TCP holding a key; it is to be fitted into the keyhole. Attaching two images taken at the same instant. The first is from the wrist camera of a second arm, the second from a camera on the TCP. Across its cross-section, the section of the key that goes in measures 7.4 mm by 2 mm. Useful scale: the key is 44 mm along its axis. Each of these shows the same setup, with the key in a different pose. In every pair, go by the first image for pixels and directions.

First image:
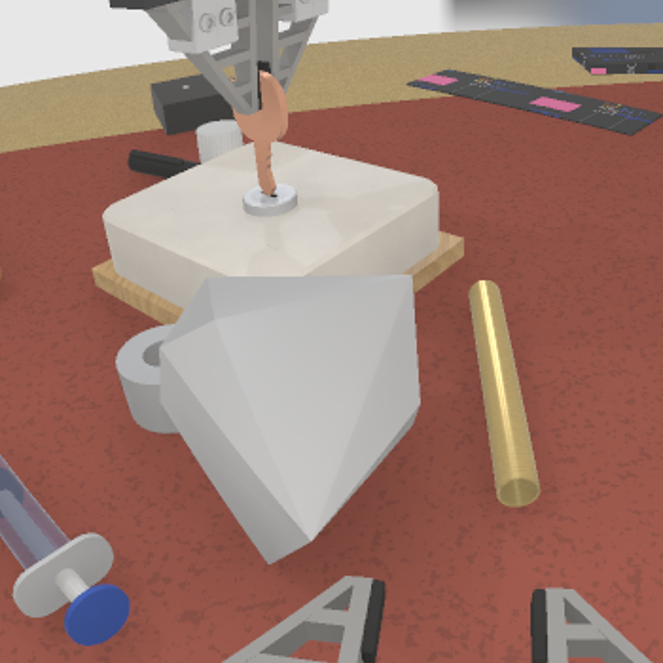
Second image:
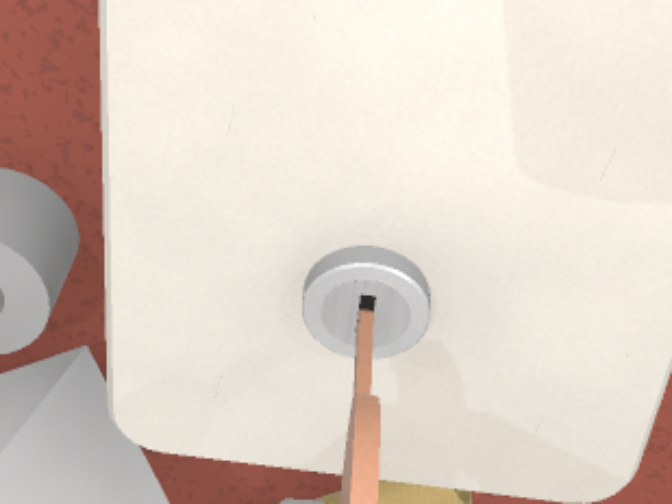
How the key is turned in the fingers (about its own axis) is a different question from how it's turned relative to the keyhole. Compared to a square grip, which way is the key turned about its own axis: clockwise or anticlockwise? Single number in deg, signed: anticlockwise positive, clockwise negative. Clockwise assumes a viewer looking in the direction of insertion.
-4
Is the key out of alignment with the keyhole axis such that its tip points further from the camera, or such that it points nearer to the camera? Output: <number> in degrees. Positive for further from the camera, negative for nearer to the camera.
0
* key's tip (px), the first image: [269, 193]

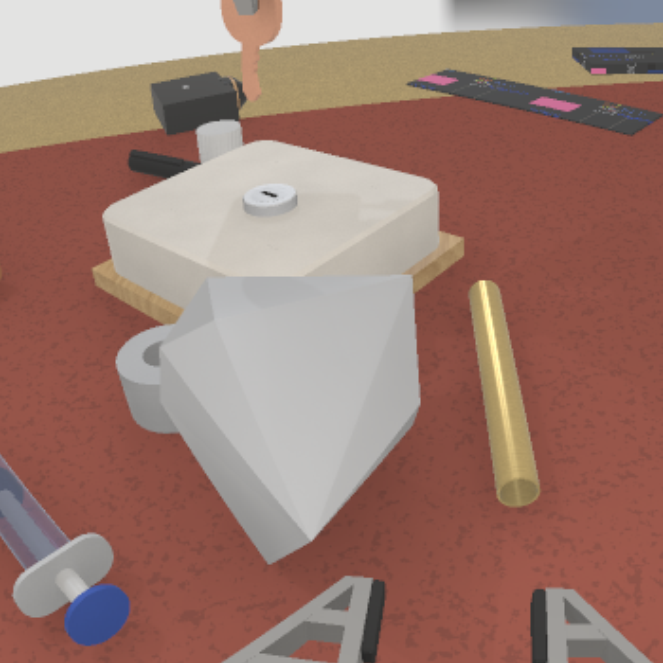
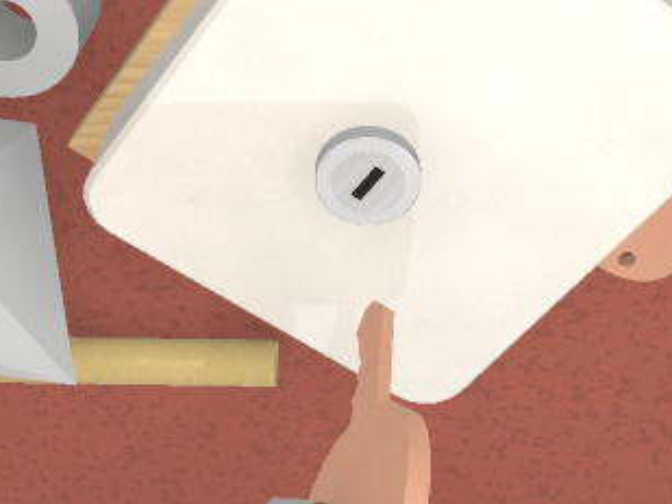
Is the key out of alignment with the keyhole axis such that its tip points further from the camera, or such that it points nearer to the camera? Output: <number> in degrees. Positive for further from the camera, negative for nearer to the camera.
5
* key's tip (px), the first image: [252, 100]

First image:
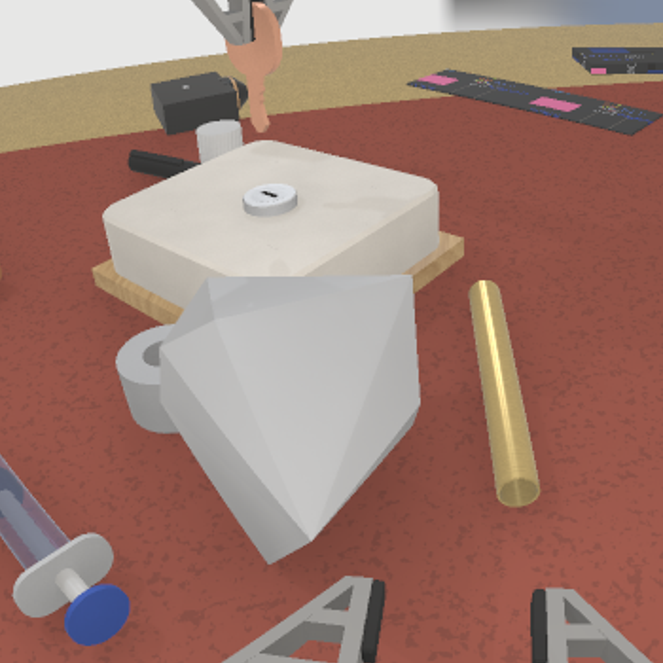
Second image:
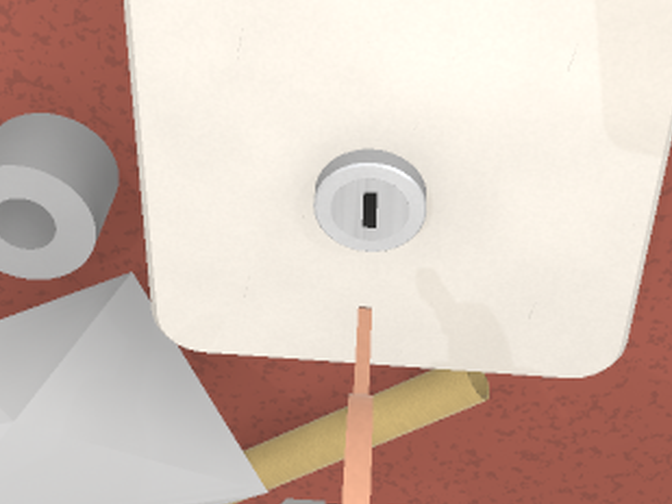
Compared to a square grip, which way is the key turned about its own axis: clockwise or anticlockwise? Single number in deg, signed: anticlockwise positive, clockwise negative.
0
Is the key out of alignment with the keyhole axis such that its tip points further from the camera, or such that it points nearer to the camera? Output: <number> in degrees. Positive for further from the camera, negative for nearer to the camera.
0
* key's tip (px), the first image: [261, 131]

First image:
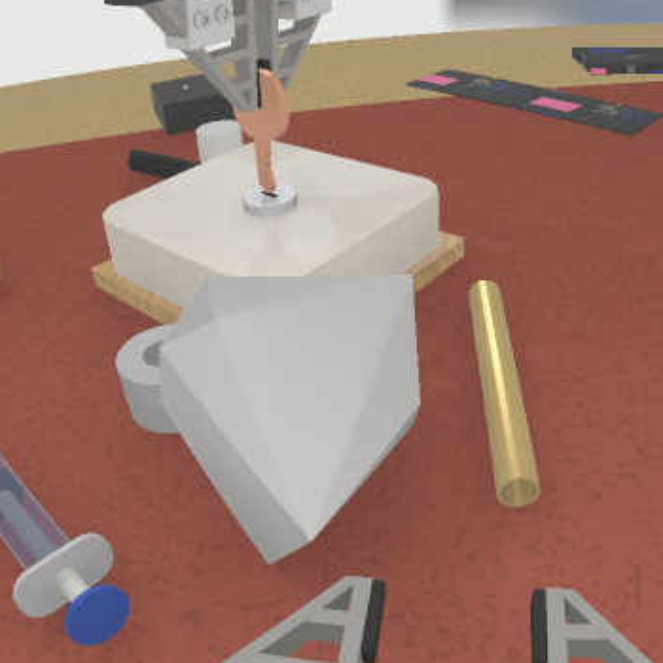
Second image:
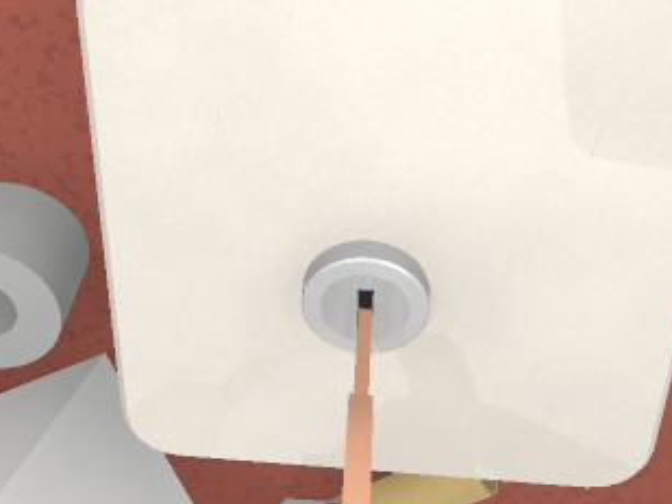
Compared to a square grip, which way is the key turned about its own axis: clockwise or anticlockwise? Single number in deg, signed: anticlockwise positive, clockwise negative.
0
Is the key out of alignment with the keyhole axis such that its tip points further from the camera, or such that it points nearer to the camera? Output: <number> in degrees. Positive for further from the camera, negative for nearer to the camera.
0
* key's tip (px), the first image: [269, 191]
